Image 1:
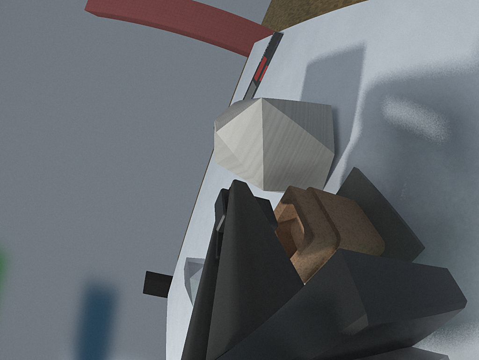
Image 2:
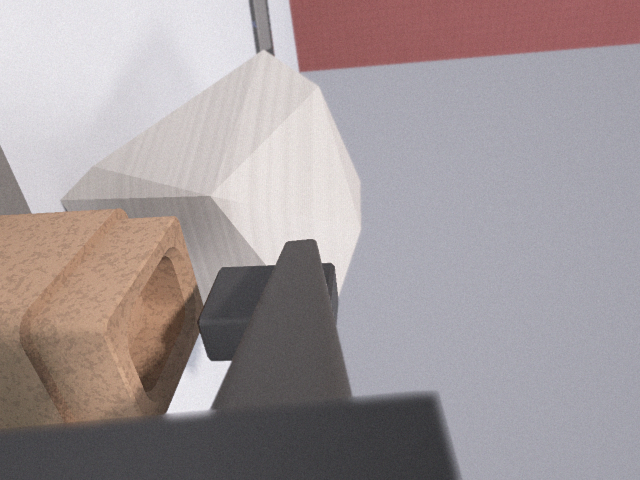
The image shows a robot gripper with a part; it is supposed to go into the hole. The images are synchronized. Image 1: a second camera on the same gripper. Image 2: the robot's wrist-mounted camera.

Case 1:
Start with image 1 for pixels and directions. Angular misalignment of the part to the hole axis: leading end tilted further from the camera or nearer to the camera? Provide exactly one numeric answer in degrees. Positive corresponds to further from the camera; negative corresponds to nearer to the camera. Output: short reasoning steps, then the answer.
If it were straight, the part would be seen about 63° from end-on
It's seen about 63° from end-on
Its tail end leans 63 - 63 = 0°
Answer: 0
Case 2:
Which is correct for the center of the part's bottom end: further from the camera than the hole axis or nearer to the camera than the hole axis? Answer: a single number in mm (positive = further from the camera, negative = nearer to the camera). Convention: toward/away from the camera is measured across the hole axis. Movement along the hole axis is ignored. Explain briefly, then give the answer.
Image 1: leading end at x=269, y=220, hole at x=285, y=229
Image 2: leading end at x=213, y=312, hole at x=166, y=320
Let g be the gap along the axis, d the offset away from image 1's camera, and s the offset downward in image 1
s ≈ -2.6 mm
In image 1 it looks 7.4 mm out along the axis: 0.86 g + 0.52 d + 0.01 s = 7.4
In image 2 it looks -1.2 mm across the axis (down is positive): -0.98 d - 0.19 s = -1.2
Solving: g = 7.6 mm, d = 1.7 mm
Answer: 1.7
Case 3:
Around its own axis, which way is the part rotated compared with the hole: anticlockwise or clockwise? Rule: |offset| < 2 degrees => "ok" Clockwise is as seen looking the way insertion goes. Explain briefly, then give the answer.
Across its leading end, its midline runs from x=265, y=227 to x=274, y=212
Matched to the hole, that would run from x=265, y=227 to x=274, y=212
So it's rolled about 0°
Answer: ok
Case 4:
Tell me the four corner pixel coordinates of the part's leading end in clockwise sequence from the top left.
x=269, y=201, x=278, y=225, x=268, y=240, x=261, y=215
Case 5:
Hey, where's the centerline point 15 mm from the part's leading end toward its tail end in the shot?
x=235, y=212
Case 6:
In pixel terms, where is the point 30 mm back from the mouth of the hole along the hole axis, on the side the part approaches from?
x=217, y=215
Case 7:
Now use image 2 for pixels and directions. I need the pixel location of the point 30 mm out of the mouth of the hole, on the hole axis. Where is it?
x=335, y=315
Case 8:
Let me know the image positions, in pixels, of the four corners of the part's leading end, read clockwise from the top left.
x=219, y=269, x=228, y=304, x=207, y=359, x=196, y=322
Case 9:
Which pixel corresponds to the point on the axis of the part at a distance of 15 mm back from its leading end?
x=295, y=309
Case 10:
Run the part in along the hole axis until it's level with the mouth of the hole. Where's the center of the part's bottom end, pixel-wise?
x=173, y=313
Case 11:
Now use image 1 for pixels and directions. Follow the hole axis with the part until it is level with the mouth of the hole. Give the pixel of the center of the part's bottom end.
x=284, y=223
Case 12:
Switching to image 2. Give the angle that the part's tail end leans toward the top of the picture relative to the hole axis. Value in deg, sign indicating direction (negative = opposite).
0
